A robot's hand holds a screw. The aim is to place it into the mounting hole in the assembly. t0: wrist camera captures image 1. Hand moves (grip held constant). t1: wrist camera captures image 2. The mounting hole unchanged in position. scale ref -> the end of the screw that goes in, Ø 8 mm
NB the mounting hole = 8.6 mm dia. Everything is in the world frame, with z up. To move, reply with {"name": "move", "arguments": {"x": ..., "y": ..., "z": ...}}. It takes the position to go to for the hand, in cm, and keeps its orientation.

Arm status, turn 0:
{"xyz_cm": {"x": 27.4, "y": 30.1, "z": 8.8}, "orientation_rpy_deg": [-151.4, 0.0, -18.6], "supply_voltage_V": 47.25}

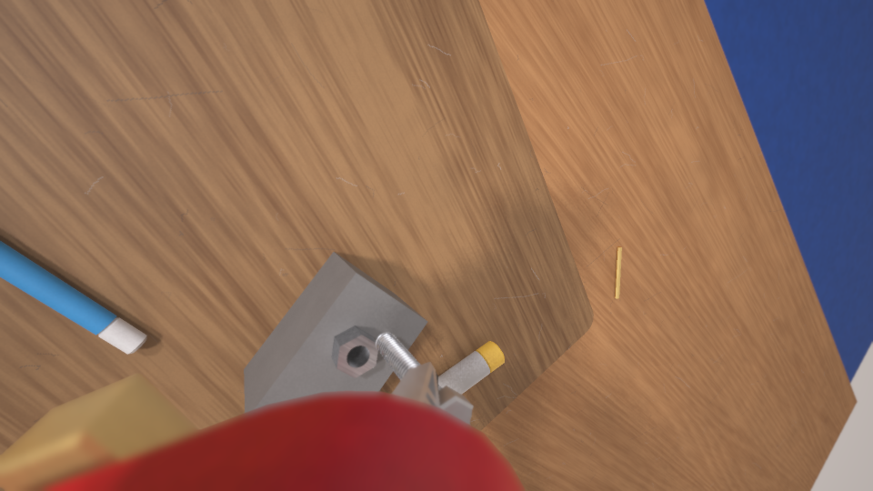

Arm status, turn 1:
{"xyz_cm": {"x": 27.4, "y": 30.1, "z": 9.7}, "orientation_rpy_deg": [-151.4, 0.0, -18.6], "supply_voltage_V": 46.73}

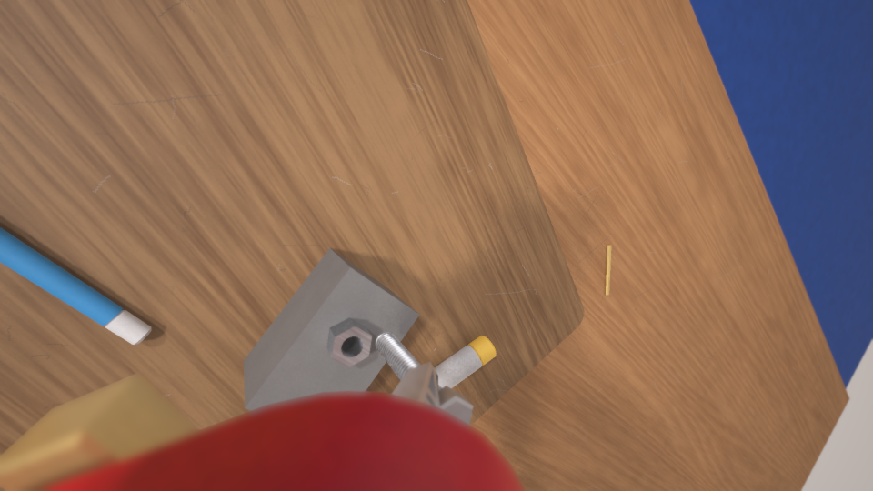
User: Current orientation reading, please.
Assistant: [-151.4, 0.0, -18.6]
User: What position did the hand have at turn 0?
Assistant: {"x": 27.4, "y": 30.1, "z": 8.8}
